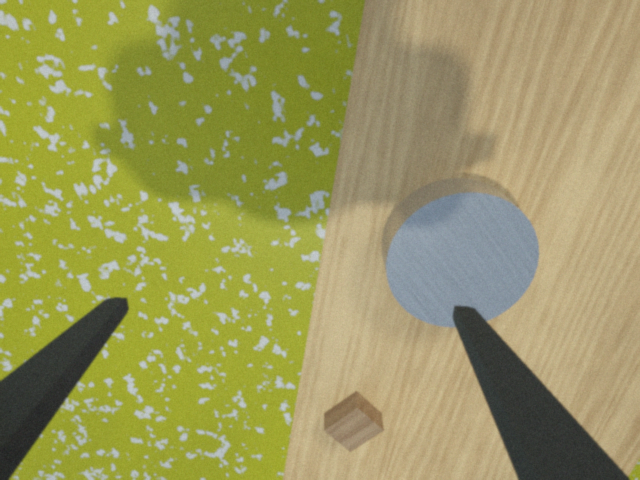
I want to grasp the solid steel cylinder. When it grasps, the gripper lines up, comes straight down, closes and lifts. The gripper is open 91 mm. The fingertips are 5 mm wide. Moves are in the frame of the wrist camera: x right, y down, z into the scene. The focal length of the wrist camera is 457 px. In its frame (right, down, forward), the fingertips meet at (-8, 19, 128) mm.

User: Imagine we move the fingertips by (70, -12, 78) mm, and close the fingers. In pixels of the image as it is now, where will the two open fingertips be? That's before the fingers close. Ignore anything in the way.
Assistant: (354, 253) and (557, 257)

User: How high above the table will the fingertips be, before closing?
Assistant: 11 mm

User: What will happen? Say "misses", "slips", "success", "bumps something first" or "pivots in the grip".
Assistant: success

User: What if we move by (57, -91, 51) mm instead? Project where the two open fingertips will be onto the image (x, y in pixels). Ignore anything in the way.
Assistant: (328, 54) and (562, 58)

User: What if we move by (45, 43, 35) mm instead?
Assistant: (294, 411) and (551, 418)
